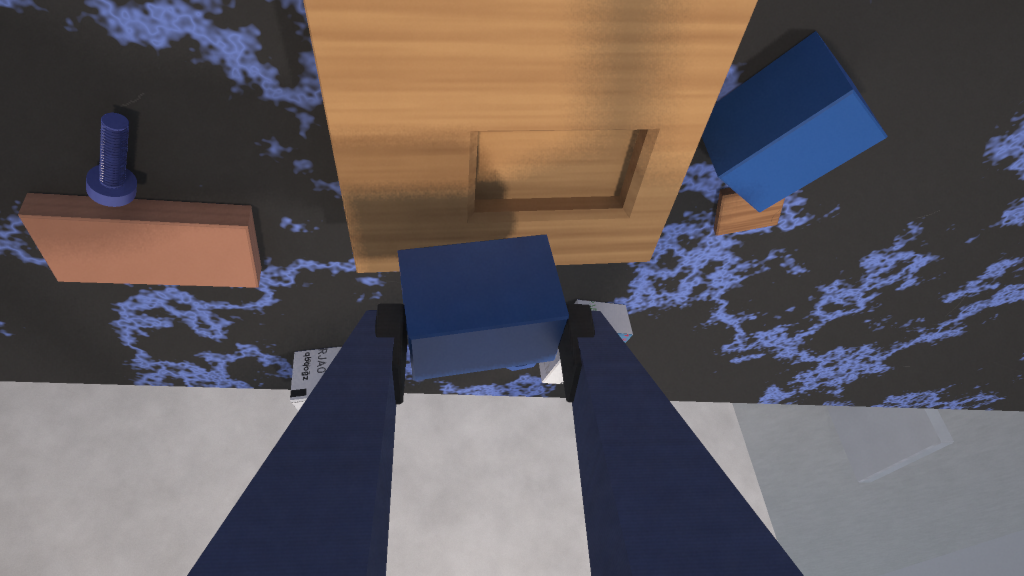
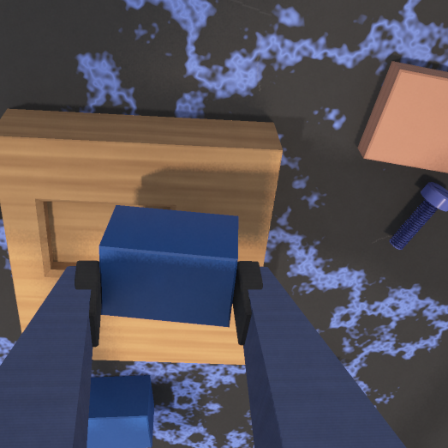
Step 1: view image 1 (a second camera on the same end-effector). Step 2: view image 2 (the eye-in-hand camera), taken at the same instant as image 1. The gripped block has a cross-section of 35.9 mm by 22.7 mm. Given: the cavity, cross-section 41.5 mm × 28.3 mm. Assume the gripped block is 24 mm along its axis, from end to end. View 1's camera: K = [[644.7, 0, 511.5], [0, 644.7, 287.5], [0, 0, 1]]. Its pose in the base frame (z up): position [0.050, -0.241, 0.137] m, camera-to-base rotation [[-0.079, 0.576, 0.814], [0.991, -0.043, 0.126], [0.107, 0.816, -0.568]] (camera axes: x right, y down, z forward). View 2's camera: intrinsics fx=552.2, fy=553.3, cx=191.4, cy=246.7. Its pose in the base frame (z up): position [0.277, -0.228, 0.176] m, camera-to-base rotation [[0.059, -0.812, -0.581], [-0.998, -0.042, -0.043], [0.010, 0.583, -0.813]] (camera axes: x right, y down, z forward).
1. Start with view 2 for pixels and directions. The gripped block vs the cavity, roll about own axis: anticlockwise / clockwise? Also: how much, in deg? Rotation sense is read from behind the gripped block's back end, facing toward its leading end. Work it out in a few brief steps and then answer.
Across its leading end, its midline runs from (118, 237) to (232, 248)
Matched to the cavity, that would run from (118, 237) to (232, 248)
So it's rolled about 0°
=> 0°
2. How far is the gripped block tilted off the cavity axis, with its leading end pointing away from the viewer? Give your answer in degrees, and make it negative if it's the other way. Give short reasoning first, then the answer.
If it were straight, the gripped block would be seen about 35° from end-on
It's seen about 32° from end-on
Its back end leans 35 - 32 = 3° toward the viewer, so its leading end points away from the viewer
=> 3
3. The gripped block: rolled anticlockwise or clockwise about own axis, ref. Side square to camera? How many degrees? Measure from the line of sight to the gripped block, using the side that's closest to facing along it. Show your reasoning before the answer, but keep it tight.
Across its leading end, its midline runs from (118, 237) to (232, 248)
Square to the camera, that would run from (118, 231) to (231, 253)
So it's rolled about 7° anticlockwise
=> anticlockwise, 7°
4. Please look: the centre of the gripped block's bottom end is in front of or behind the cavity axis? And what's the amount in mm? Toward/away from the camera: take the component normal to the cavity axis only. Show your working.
View 2: leading end at (175, 242), cavity at (107, 242)
View 1: leading end at (471, 267), cavity at (557, 178)
Let g be the gap along the axis, d the offset away from view 2's camera, and s the offset to the right in view 2
s ≈ 21.5 mm
In view 2 it looks -3.9 mm out along the axis: 0.59 g + 0.81 d - 0.08 s = -3.9
In view 1 it looks 16.9 mm out along the axis: 0.73 g - 0.64 d - 0.25 s = 16.9
Solving: g = 17.2 mm, d = -15.2 mm
=> in front, 15.2 mm
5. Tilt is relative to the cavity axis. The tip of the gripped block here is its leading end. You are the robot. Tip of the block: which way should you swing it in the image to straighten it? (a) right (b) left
b
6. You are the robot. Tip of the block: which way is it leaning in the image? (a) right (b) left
a
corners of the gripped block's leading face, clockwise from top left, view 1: (399, 249), (544, 234), (533, 281), (404, 297)
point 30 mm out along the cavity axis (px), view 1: (576, 273)
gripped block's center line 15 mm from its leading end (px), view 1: (481, 318)
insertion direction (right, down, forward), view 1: [-0.11, -0.82, 0.57]
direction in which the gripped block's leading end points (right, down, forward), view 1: [-0.19, -0.84, 0.50]
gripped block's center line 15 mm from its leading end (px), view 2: (169, 270)
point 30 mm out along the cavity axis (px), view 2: (95, 301)
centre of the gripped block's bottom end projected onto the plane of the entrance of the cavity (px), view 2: (176, 212)
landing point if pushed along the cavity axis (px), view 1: (467, 216)
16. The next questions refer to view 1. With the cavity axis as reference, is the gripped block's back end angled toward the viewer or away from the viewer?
away
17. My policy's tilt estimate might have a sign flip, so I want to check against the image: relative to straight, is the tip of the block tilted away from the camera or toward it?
The tip is tilted toward the camera.
